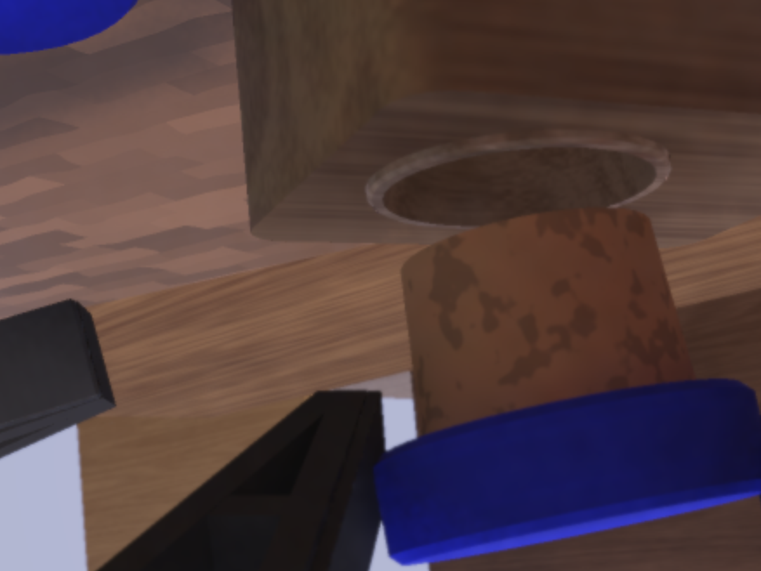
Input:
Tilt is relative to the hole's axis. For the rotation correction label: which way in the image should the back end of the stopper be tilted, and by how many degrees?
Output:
Left, 6°

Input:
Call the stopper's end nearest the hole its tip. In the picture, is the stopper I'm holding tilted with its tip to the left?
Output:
Yes
